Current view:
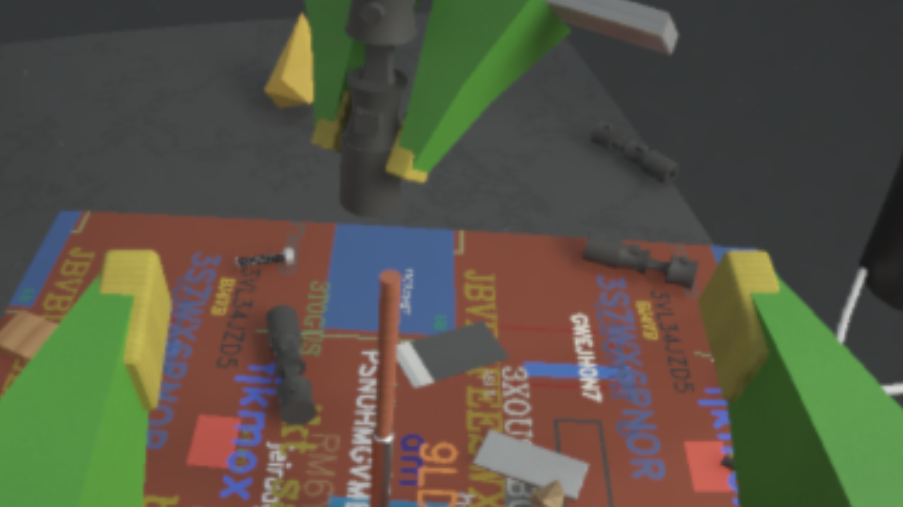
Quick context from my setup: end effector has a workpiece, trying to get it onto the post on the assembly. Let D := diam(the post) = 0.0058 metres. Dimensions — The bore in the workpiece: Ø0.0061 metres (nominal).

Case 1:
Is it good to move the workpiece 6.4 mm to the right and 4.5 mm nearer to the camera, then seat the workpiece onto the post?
Not yet. Tilt the workpiece's rear end 2° to the left, pivoting on its lower end. Then make that move, and slide it straight on.
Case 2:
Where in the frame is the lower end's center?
[369, 200]
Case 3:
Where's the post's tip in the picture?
[390, 276]
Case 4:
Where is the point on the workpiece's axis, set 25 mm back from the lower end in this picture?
[374, 116]
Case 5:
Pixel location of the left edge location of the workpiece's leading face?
[338, 198]
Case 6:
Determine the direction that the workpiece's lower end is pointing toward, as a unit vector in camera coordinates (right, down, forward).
[-0.04, 0.78, 0.62]
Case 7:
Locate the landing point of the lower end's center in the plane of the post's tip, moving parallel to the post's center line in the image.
[367, 265]
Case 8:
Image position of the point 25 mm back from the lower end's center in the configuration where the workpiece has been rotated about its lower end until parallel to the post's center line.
[370, 118]
